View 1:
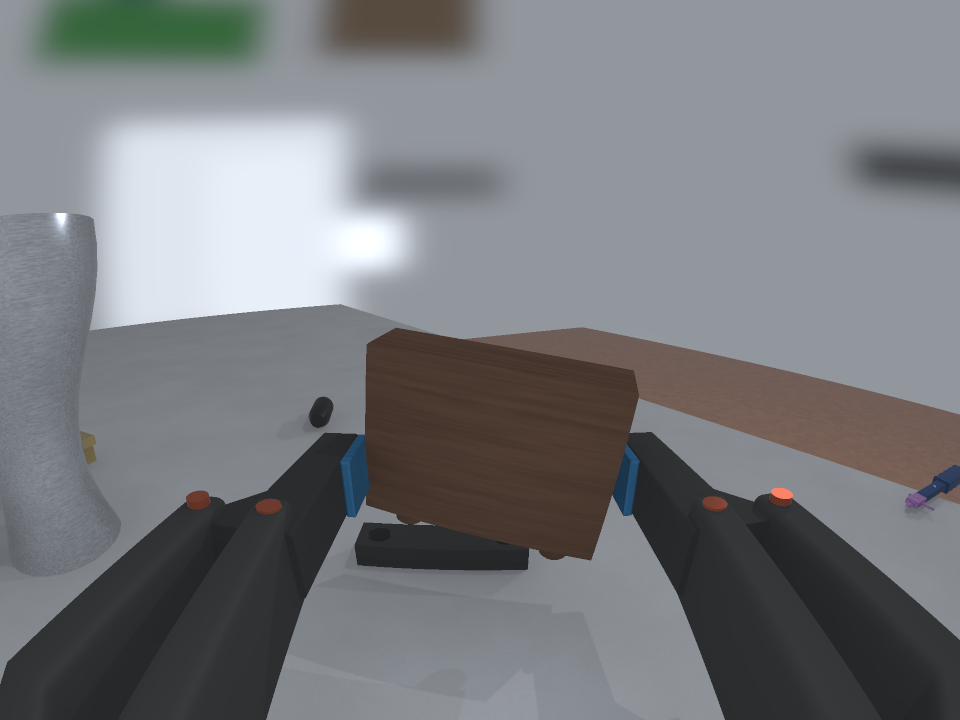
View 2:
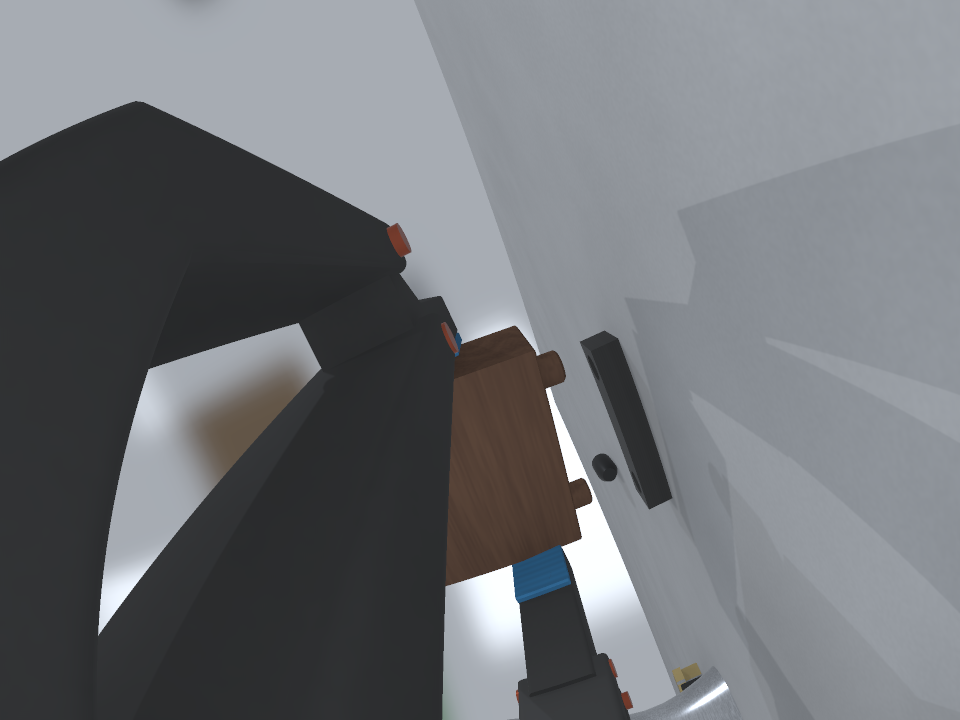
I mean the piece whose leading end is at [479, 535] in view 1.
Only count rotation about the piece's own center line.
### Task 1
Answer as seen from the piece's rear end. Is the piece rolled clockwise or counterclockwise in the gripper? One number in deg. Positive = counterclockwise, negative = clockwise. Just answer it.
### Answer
-14.5

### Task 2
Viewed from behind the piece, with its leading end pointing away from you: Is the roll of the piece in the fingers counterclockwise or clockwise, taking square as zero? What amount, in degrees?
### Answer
14.5° clockwise

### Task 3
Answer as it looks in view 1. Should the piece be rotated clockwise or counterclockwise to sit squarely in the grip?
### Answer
Counterclockwise

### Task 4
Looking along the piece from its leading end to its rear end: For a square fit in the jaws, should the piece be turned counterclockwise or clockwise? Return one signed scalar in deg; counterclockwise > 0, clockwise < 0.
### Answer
-14.5
